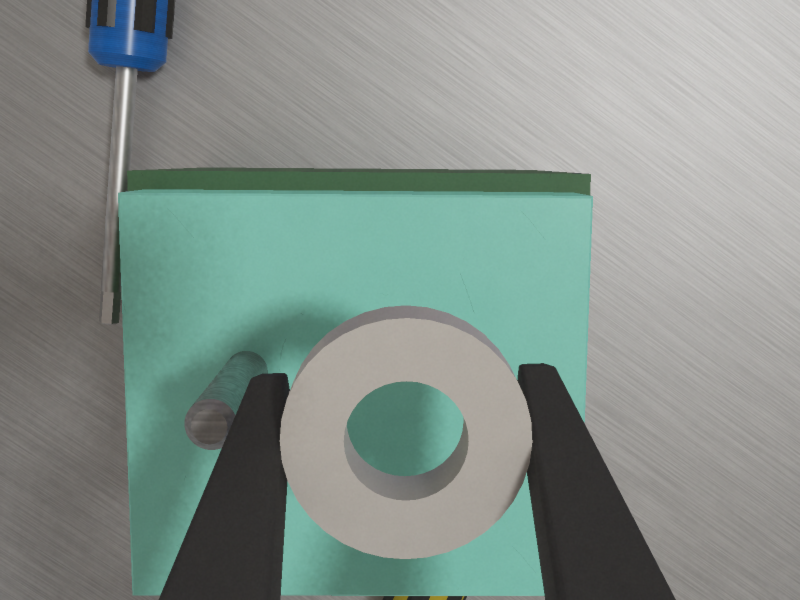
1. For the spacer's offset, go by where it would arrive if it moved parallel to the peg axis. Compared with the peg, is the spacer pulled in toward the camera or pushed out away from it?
Pulled in
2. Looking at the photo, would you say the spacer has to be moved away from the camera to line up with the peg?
Yes
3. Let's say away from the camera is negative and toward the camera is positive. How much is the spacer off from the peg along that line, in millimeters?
+13.4 mm
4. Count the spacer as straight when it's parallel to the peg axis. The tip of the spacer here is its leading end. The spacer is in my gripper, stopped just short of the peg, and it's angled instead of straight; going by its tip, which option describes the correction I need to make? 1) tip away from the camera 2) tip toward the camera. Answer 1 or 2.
1
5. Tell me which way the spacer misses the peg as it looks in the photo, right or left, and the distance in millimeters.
Right, 28.2 millimeters
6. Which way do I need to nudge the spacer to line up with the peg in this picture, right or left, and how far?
Left, 28.2 mm
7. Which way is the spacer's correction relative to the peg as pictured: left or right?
Left
